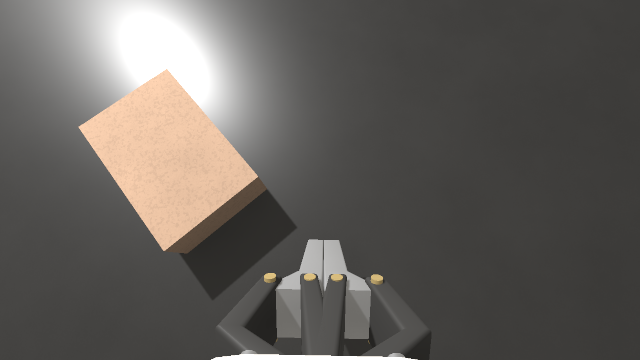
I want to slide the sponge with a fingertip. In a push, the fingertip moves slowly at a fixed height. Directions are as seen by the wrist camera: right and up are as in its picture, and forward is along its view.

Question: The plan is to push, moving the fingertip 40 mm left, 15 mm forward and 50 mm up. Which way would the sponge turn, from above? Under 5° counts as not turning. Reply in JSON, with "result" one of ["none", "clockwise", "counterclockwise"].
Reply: {"result": "counterclockwise"}
